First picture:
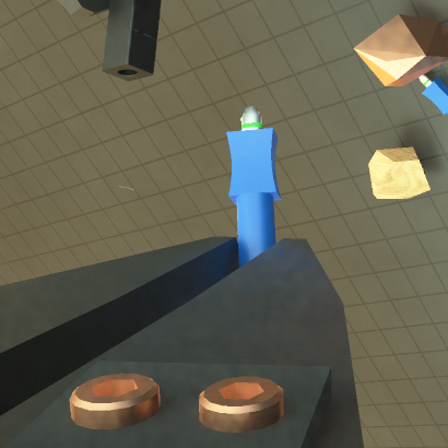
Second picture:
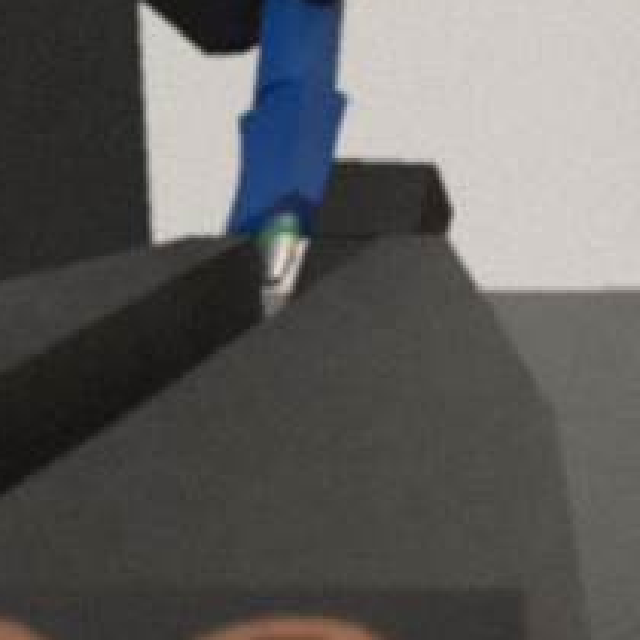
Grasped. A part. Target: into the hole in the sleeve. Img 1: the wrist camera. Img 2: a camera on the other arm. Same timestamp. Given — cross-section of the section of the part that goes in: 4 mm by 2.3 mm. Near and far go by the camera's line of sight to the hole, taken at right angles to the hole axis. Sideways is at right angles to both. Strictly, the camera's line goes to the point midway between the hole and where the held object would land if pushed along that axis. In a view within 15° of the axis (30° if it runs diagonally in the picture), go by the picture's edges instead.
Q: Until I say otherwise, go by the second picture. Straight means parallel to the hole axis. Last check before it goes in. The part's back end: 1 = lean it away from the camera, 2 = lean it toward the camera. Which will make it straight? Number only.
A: 2

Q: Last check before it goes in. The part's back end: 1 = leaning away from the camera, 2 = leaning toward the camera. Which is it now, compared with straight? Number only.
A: 1

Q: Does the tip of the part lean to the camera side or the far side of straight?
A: It leans to the camera side, by 4°.

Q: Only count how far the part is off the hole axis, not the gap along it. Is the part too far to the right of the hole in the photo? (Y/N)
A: N

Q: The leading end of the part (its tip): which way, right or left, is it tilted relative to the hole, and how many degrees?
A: Right, 10°

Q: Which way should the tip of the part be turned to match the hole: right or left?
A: Left

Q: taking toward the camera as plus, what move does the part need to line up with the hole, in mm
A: +21.4 mm

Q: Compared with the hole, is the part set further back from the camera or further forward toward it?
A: Further back

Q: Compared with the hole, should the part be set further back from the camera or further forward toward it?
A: Further forward
